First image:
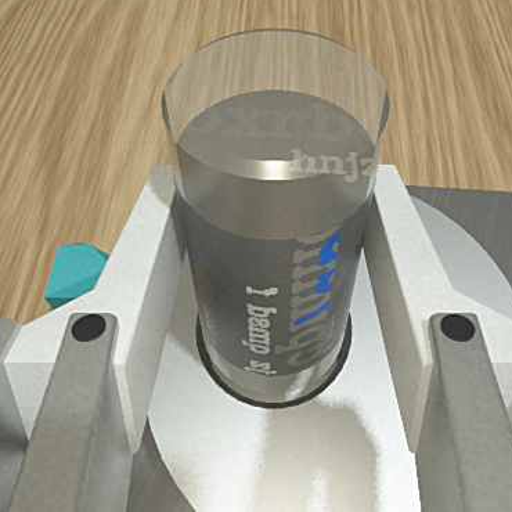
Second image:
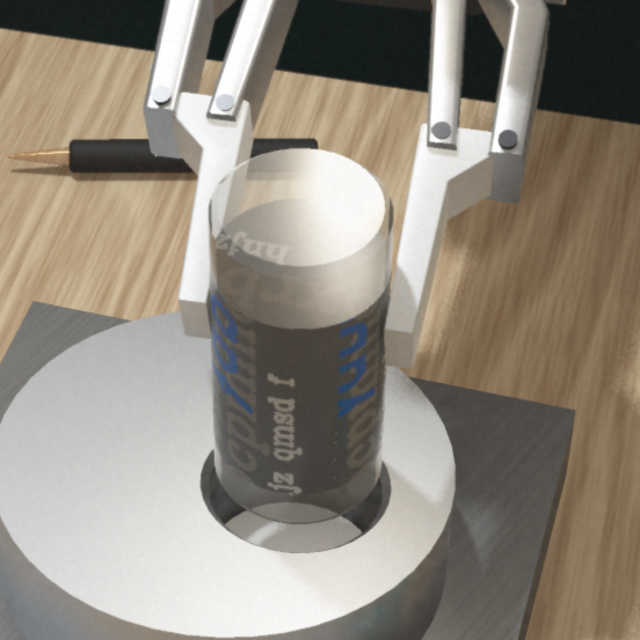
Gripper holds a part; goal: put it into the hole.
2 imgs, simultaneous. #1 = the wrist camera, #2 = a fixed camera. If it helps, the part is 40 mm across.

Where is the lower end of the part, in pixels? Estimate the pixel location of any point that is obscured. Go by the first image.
x=273, y=324
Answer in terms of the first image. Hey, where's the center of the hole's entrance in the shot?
x=273, y=324
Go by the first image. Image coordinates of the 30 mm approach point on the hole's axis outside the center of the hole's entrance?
x=273, y=280
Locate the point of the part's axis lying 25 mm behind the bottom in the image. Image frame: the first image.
x=274, y=277
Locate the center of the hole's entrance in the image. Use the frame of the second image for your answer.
x=295, y=483
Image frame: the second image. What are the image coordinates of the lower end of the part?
x=297, y=463
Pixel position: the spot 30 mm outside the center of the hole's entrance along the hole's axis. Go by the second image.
x=299, y=392
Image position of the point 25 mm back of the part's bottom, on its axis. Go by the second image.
x=298, y=395
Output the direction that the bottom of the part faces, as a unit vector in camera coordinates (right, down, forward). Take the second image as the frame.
[0.05, 0.70, 0.71]
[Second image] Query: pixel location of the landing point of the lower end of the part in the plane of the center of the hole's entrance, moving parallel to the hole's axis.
x=297, y=478
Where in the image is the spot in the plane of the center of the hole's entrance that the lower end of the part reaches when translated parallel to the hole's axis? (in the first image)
x=273, y=330
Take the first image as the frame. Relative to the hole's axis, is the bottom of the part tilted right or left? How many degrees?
0.6° left
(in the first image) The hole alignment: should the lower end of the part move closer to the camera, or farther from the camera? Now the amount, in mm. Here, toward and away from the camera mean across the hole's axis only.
2 mm farther
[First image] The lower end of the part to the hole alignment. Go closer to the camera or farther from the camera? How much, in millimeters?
2 mm farther
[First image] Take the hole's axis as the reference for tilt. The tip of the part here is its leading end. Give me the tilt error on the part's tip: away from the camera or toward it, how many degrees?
Toward the camera, 6.3°
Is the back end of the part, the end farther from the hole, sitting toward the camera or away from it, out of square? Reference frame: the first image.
Away from it
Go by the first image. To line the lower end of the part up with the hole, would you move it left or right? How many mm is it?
0 mm
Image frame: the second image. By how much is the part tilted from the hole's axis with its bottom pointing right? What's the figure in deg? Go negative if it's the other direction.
+1.4
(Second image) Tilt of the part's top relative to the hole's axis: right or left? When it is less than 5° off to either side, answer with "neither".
neither
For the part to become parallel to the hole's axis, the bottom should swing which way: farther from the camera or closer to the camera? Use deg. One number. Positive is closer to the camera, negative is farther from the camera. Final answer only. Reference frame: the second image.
+6.2
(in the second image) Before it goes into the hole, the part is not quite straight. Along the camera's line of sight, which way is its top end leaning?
Toward the camera
